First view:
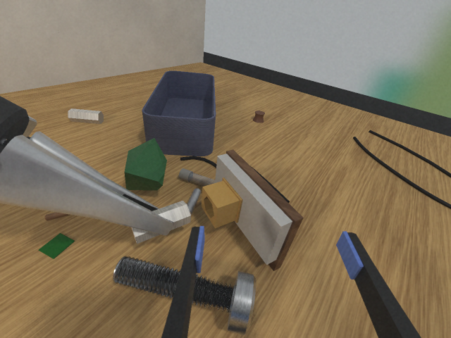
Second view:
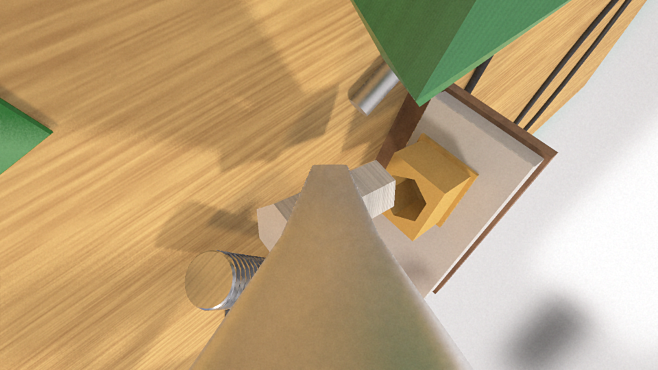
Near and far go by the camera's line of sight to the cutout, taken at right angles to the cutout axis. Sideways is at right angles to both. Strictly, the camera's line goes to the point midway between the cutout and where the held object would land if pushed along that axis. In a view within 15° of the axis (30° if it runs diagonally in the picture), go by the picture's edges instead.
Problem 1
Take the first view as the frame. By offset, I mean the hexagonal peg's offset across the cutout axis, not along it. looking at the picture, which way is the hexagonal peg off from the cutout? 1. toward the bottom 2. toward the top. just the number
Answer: 2
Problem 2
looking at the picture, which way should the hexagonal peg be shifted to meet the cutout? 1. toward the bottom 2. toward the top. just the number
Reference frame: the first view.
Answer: 1
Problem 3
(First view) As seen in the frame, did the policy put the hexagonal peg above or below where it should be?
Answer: Above
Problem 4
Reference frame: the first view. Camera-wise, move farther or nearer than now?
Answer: Nearer
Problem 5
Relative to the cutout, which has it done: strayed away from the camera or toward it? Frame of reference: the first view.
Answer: away
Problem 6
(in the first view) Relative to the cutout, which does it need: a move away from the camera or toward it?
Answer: toward
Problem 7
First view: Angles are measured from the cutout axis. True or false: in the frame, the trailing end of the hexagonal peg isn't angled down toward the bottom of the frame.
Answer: False
